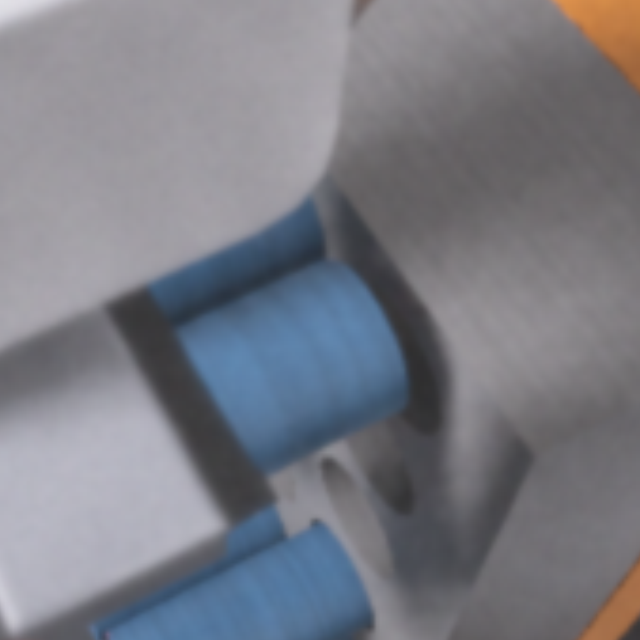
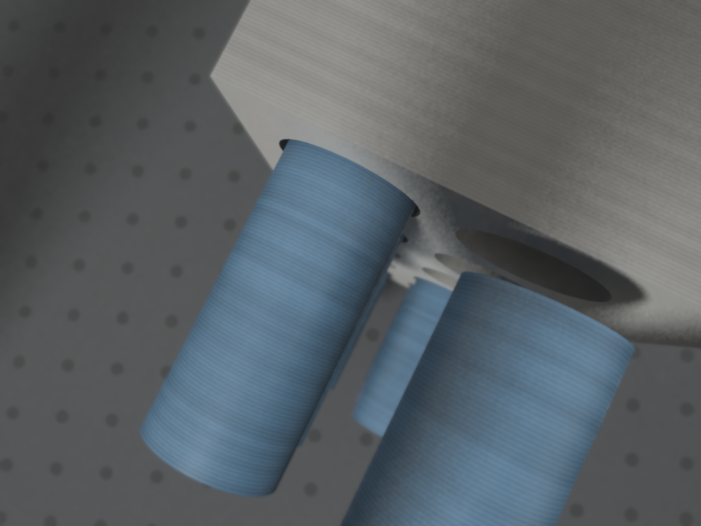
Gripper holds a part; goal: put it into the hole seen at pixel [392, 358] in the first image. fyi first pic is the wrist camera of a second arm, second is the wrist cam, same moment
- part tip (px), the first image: (361, 334)
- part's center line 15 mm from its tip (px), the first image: (264, 381)
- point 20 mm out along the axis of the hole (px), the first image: (273, 416)
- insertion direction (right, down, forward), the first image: [0.89, -0.40, 0.23]
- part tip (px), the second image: (542, 311)
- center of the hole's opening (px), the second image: (529, 266)
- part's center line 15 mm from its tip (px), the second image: (492, 418)
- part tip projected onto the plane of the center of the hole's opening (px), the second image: (567, 258)
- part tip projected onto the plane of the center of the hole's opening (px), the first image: (408, 311)

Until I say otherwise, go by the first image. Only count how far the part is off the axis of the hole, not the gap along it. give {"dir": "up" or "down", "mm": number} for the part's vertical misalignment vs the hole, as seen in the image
{"dir": "up", "mm": 4.8}

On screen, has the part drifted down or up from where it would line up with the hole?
Up

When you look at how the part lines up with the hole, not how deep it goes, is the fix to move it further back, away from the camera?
Yes

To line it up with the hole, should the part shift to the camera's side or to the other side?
the other side
